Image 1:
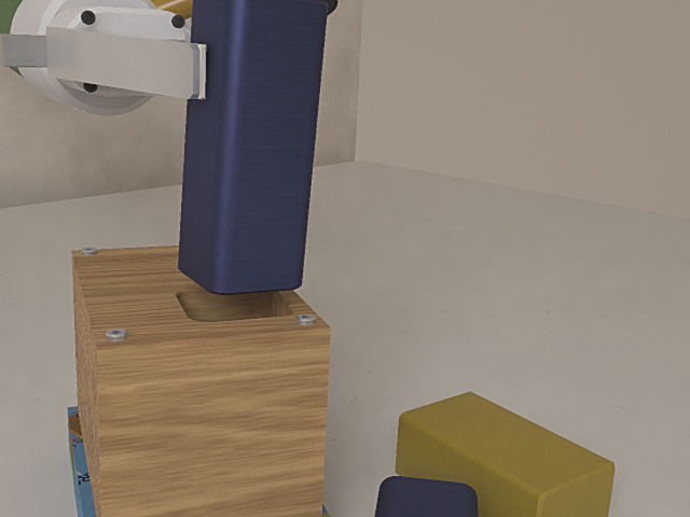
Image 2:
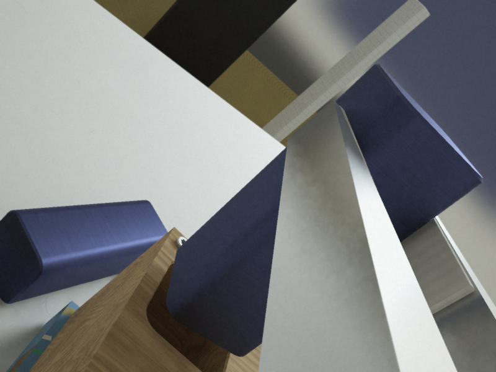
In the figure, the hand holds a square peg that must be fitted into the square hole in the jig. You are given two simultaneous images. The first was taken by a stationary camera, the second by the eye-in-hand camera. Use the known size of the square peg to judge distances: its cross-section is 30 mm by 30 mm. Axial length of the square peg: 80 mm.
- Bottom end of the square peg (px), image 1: (239,278)
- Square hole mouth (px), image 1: (234,301)
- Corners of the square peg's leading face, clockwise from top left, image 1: (175,267), (260,262), (305,288), (214,296)
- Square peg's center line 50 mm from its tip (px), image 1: (251,107)
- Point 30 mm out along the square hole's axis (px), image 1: (235,203)
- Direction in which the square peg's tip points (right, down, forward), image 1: [-0.10, 0.96, 0.25]
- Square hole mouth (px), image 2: (196,316)
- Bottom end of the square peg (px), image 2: (210,299)
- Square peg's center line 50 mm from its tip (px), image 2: (333,197)
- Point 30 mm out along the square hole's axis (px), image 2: (267,264)
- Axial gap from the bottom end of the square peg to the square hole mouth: 0.007 m
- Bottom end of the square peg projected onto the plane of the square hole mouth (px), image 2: (193,311)
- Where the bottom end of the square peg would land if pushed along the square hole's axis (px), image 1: (238,302)
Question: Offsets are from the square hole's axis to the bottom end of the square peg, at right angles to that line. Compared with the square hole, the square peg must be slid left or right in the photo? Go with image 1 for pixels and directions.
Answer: Left
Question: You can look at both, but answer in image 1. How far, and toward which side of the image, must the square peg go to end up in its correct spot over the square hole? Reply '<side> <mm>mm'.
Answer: left 1mm
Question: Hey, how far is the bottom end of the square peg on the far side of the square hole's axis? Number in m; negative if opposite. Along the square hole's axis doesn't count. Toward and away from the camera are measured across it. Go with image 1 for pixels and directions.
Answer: 0.000
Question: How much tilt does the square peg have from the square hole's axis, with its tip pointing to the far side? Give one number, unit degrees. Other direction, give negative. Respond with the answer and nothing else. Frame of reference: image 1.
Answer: -0.8
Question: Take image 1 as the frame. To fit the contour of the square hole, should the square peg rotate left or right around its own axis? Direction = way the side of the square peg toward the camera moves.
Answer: Left
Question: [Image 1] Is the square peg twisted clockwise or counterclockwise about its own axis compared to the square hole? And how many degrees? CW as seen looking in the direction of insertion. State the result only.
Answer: Counterclockwise, 11.5 deg
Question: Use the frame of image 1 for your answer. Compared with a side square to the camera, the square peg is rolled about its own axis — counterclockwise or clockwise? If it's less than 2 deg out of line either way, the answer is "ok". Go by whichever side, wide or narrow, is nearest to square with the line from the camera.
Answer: Counterclockwise
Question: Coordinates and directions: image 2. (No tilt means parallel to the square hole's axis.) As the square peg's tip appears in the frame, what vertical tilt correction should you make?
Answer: Tip tilted up
